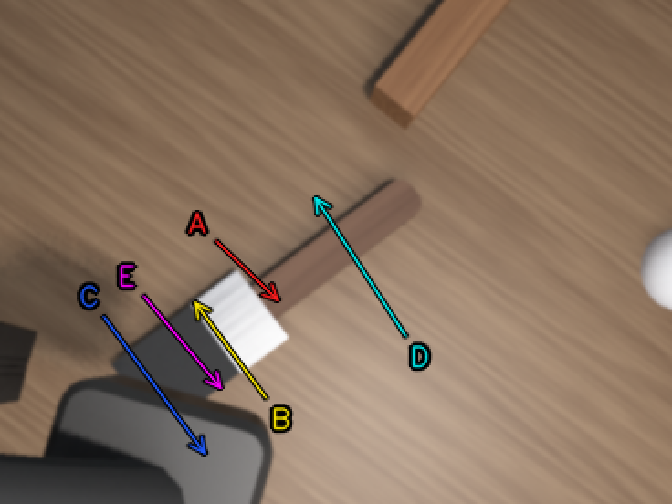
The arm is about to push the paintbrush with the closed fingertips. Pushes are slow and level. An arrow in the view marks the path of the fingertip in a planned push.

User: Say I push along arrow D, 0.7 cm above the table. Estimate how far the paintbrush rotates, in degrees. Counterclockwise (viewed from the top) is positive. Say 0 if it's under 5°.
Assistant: 29

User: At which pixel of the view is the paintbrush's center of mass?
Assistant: (256, 309)

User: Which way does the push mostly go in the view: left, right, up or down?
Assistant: up

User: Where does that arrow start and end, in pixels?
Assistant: From (405, 335) to (315, 198)
